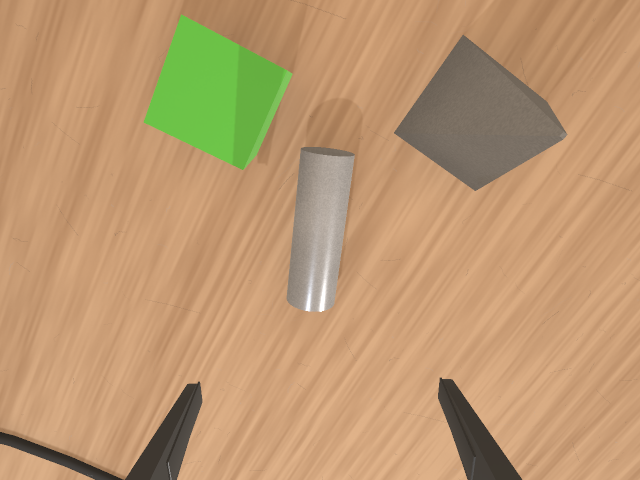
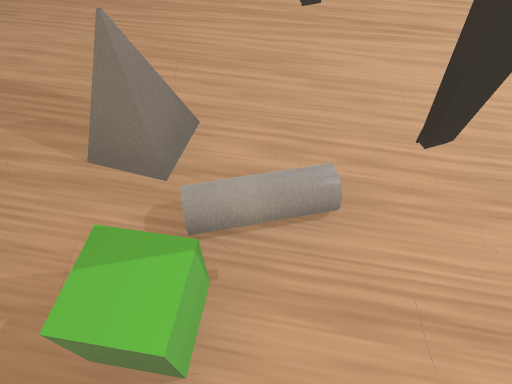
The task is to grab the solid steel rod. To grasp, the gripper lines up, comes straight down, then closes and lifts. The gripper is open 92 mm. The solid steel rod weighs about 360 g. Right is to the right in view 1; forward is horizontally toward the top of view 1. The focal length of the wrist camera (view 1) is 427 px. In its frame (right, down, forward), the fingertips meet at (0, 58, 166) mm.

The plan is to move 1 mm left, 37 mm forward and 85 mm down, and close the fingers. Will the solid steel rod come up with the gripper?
Yes.
